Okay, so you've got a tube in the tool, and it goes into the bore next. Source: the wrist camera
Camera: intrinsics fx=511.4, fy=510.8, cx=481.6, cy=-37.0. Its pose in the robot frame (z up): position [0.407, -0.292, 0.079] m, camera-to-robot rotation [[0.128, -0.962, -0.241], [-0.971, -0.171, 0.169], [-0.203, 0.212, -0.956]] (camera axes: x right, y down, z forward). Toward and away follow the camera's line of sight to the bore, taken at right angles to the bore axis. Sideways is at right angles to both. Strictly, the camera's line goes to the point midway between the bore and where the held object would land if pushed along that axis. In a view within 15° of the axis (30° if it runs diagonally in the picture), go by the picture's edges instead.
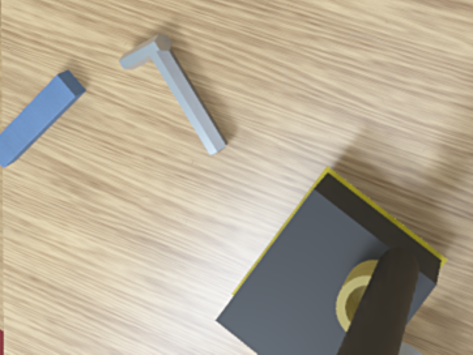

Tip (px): [397, 270]
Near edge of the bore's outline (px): [375, 286]
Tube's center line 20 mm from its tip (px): [388, 297]
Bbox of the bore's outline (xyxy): [345, 284, 390, 331]
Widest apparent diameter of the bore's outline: 47 px
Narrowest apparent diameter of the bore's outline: 45 px
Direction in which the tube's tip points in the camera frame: [0.00, 0.12, 0.99]
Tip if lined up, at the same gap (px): [366, 311]
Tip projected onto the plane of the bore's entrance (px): [398, 267]
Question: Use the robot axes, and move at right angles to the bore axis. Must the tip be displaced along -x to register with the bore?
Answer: Yes
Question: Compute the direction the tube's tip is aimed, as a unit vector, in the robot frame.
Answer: [-0.36, 0.15, -0.92]
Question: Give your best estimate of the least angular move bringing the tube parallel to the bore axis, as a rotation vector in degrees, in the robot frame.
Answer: [-1, -6, -1]
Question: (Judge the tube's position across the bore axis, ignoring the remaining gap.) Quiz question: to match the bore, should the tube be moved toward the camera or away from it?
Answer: Away from it
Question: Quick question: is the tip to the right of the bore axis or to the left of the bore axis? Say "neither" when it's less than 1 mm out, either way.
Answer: Right
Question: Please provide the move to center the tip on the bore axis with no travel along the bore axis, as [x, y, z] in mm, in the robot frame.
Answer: [-17.0, 9.0, 5.8]
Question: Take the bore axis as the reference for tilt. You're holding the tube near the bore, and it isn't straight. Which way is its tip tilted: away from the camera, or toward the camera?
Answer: away
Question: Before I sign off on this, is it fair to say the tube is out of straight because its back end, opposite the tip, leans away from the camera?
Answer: No
